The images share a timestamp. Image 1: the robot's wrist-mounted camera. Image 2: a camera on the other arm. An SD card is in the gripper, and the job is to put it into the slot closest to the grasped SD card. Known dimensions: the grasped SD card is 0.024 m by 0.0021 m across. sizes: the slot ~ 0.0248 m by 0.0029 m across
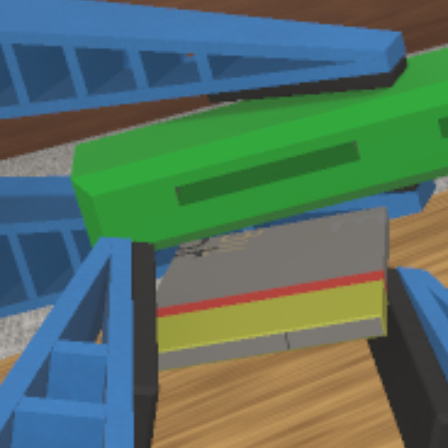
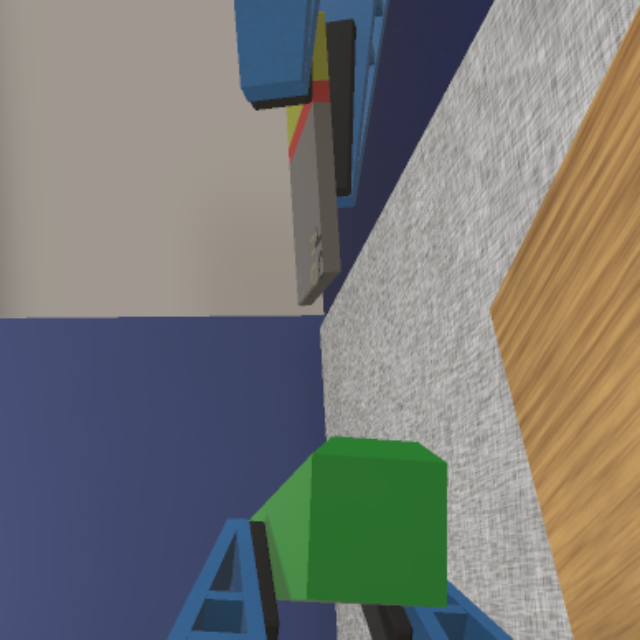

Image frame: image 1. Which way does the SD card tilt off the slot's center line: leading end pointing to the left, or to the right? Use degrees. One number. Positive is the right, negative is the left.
10
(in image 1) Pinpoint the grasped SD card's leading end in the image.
[283, 232]
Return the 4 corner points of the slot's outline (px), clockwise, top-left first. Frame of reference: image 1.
[174, 187], [355, 140], [360, 159], [179, 206]
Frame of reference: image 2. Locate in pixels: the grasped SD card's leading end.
[317, 291]
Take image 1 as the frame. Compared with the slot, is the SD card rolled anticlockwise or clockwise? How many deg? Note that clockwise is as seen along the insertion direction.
clockwise, 1 deg
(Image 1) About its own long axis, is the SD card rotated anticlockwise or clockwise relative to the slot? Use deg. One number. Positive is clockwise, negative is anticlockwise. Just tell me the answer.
1
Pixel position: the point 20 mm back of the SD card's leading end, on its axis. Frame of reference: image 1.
[265, 297]
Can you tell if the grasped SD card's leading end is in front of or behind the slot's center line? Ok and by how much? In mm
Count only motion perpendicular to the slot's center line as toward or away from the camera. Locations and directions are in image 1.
in front, 2 mm
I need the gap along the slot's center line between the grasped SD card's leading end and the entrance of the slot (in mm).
24 mm
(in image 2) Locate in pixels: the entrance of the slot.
[325, 471]
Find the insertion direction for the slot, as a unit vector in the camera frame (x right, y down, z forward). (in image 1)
[-0.03, -0.30, 0.95]
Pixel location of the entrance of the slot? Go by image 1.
[267, 173]
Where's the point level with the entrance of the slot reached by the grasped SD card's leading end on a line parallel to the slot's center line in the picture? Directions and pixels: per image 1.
[264, 160]
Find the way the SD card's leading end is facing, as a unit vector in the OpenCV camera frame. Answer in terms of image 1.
[0.17, -0.22, 0.96]
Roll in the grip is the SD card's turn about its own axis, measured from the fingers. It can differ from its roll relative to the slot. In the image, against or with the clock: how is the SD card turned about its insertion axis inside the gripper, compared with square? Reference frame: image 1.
against the clock
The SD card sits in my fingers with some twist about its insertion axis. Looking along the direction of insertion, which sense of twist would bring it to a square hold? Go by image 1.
Clockwise
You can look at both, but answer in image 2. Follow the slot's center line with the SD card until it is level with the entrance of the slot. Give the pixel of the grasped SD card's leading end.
[310, 470]
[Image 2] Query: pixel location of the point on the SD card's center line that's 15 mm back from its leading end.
[310, 179]
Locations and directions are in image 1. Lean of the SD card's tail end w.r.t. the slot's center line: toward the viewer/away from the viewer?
toward
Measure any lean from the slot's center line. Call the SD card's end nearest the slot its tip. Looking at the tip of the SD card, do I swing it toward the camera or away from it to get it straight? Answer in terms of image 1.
Toward
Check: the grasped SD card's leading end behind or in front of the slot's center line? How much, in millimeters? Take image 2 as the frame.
0 mm
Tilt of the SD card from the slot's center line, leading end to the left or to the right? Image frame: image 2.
right
